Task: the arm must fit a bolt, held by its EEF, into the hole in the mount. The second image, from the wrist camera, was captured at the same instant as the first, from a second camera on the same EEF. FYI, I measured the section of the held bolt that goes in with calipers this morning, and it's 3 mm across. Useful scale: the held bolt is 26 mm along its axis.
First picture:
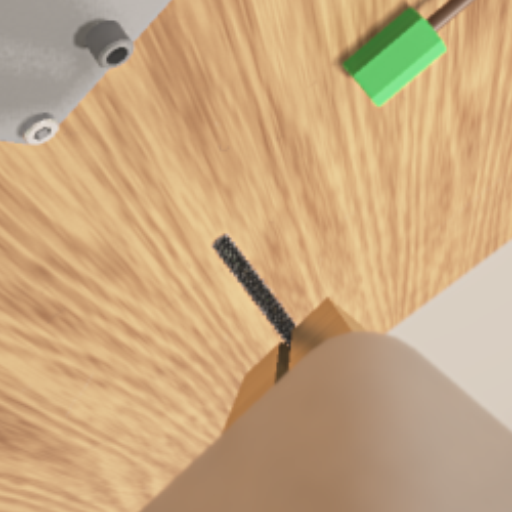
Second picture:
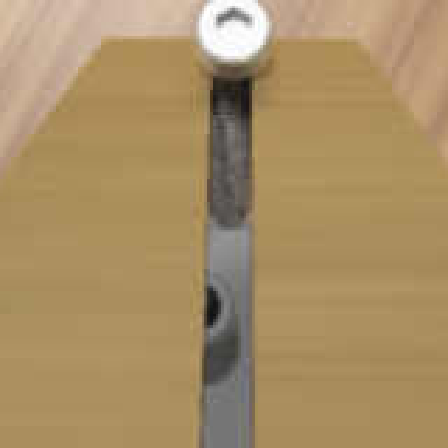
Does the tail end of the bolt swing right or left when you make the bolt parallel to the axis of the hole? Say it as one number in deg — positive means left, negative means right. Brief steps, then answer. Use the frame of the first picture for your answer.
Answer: Leading end at (219, 239)
10 mm back along its center line: (263, 298)
If it were straight, that would be at (258, 298)
The difference has a component of 4.7 px right
At about 7.79 px/mm, that's 4.7 / 7.79 = 0.6 mm
Its tail end leans asin(0.6 / 10) = 3° that way, so its leading end points left
=> 3

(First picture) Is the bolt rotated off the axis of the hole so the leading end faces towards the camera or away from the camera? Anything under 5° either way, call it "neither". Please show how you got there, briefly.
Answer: Leading end at (219, 239)
10 mm back along its center line: (263, 298)
If it were straight, that would be at (258, 298)
The difference has a component of 3.4 px away from the camera
At about 2.33 px/mm, that's 3.4 / 2.33 = 1.5 mm
Its tail end leans asin(1.5 / 10) = 9° that way, so its leading end points towards the camera
=> towards

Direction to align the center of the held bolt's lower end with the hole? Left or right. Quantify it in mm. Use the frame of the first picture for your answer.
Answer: right, 2.5 mm
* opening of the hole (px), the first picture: (117, 56)
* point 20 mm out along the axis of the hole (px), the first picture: (182, 151)
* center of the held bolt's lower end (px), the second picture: (228, 209)
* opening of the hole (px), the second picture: (199, 306)
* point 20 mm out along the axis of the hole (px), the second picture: (196, 248)
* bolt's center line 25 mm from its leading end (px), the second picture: (233, 33)
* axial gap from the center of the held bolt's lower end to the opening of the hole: 34.2 mm
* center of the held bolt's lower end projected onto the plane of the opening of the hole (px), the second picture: (227, 315)
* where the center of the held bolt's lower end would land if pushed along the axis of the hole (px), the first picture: (104, 66)

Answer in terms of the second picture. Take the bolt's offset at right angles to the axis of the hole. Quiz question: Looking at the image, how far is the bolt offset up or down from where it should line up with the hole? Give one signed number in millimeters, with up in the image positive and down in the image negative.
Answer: -0.7 mm

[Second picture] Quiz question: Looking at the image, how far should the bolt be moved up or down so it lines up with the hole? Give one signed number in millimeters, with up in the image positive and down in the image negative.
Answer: +0.7 mm

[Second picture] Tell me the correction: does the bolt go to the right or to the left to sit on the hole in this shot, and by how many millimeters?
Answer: To the left, 2.4 millimeters
